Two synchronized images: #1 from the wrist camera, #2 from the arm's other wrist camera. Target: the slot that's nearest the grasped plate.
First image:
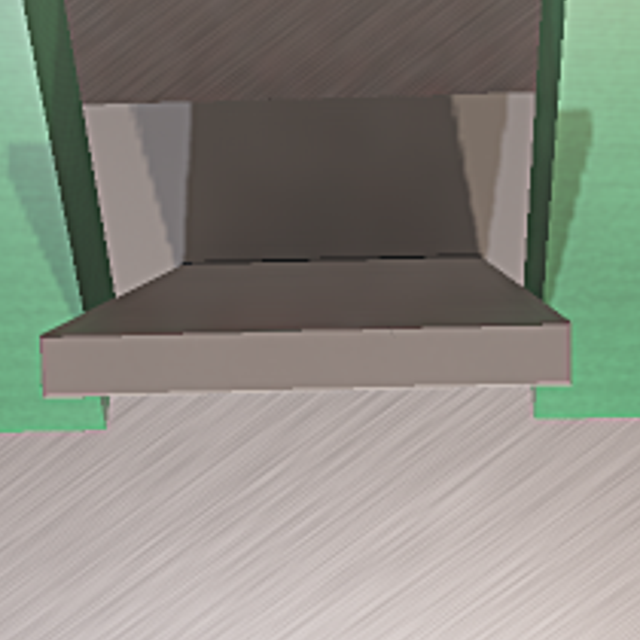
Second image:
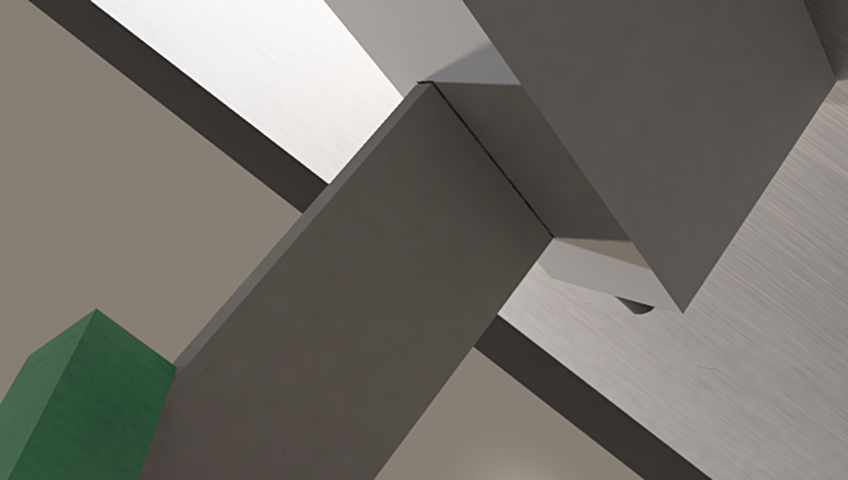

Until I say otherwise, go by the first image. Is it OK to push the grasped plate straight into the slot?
Yes. It's lined up and straight, so slide it straight in.
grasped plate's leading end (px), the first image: [332, 278]
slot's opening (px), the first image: [332, 277]
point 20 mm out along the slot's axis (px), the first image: [328, 288]
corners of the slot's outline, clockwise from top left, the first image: [180, 261], [482, 254], [483, 293], [182, 301]
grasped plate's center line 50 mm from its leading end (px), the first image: [321, 309]
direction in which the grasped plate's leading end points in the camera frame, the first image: [0.01, -0.13, 0.99]
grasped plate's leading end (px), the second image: [489, 165]
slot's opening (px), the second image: [490, 164]
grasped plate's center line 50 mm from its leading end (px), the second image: [297, 404]
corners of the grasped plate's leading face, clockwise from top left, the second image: [416, 83], [431, 82], [553, 238], [537, 234]
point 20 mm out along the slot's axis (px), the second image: [418, 253]
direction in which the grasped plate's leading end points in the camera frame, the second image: [0.60, -0.75, 0.26]
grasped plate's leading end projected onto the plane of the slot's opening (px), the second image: [489, 164]
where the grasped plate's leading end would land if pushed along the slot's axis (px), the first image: [332, 278]
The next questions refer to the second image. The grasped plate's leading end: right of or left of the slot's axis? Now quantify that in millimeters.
0 mm
